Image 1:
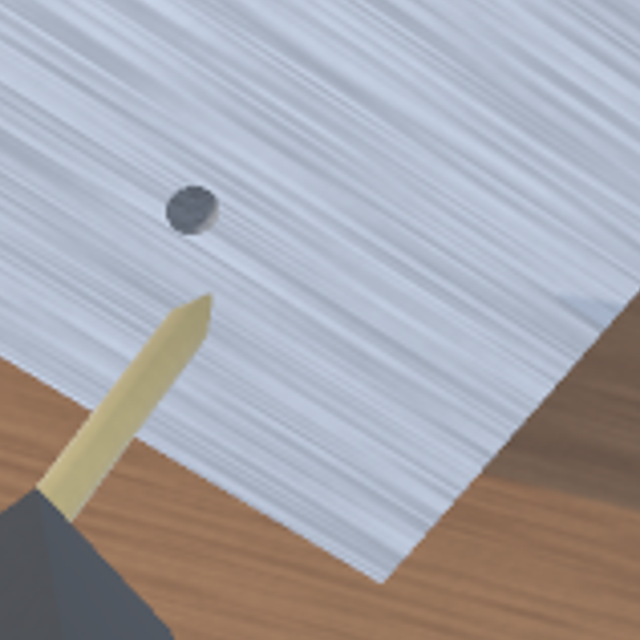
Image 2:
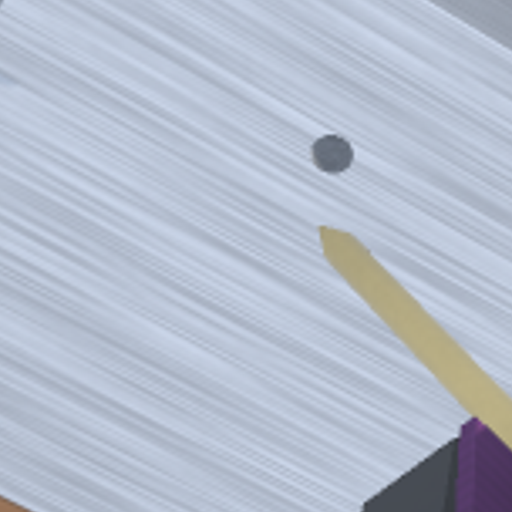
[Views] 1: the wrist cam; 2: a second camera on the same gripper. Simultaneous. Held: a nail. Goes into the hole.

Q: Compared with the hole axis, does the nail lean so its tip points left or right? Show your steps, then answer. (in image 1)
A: Tip at (210,295)
20 mm back along its center line: (62,493)
If it were straight, that would be at (248,489)
The difference has a component of 184.3 px left
At about 21.48 px/mm, that's 184.3 / 21.48 = 8.6 mm
Its back end leans asin(8.6 / 20) = 25° that way, so its tip points right
Final answer: right

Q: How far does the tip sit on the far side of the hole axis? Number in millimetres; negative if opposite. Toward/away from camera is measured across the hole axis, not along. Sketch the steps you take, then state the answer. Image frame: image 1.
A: Image 1: tip at (210,295), hole at (192,210)
Image 2: tip at (320,227), hole at (331,154)
Let g be the gap along the axis, d the offset away from image 1's camera, and s the offset to the right in image 1
s ≈ 0.0 mm
In image 1 it looks 4.4 mm out along the axis: 0.43 g + 0.9 d = 4.4
In image 2 it looks 4.7 mm out along the axis: 0.46 g - 0.81 d + 0.36 s = 4.7
Solving: g = 10.2 mm, d = 0.0 mm
Final answer: 0.0
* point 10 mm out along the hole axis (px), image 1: (209,293)
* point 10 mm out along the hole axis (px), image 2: (321,226)
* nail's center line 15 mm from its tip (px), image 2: (411,323)
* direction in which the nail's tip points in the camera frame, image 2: [-0.43, -0.47, 0.77]
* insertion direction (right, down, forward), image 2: [0.00, -0.58, 0.81]
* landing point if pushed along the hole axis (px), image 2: (331,153)
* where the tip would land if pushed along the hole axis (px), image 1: (193,211)
